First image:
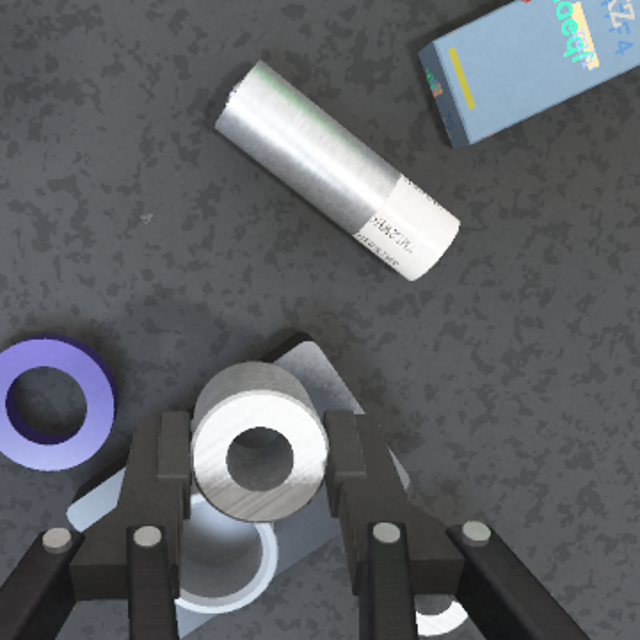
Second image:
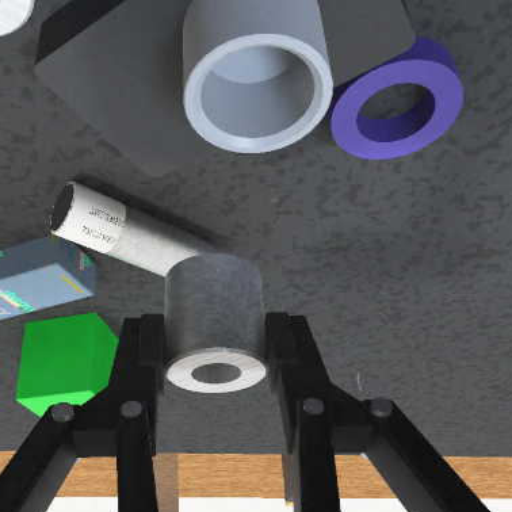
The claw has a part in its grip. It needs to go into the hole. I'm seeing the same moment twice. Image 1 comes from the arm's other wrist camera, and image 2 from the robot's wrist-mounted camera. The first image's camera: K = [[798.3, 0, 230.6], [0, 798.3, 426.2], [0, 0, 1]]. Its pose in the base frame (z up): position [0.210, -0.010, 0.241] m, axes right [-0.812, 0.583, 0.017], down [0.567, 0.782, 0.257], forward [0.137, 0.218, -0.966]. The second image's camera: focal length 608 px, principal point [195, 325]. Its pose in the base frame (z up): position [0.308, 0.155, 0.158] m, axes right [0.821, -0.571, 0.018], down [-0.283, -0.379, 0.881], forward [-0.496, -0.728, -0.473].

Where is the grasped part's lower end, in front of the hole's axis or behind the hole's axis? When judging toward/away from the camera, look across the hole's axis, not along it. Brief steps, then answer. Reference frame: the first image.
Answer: The first image: leading end at [253, 420], hole at [212, 554]
The second image: leading end at [212, 281], hole at [257, 100]
Let g be the gap along the axis, d the offset away from the first image's camera, and s the offset to the right in the first image
s ≈ 11.7 mm
In the first image it looks -30.1 mm out along the axis: 0.41 g + 0.91 d - 0.06 s = -30.1
In the second image it looks 46.0 mm out along the axis: 0.67 g - 0.74 d - 0.1 s = 46.0
Solving: g = 23.2 mm, d = -42.8 mm
=> In front
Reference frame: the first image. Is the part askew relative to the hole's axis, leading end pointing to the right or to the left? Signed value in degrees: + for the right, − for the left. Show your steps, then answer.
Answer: Leading end at [253, 420]
20 mm back along its center line: [257, 446]
If it were straight, that would be at [257, 445]
The difference has a component of 0.0 px to the left
At about 4.93 px/mm, that's 0.0 / 4.93 = 0.0 mm
Its tail end leans asin(0.0 / 20) = 0° that way
=> 0
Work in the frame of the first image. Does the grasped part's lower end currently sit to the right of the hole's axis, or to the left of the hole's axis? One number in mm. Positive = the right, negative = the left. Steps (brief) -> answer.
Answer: Leading end at [253, 420], hole at [212, 554]
Gap along the axis ≈ 23.4 mm
Pushed straight in, it lands at [249, 397]
Its miss has a component of 44.8 px to the right
Scale that way ≈ 3.82 px/mm
Offset = 44.8 / 3.82 = 11.7 mm
=> 11.7
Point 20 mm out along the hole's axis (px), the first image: [212, 588]
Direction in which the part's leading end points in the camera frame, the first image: [-0.02, -0.27, 0.96]
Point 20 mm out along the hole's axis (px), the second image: [263, 164]
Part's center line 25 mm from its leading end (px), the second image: [216, 361]
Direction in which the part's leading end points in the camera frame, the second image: [-0.02, -0.88, 0.48]
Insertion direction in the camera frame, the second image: [-0.02, -0.88, 0.47]
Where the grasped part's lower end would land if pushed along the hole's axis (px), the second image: [210, 215]
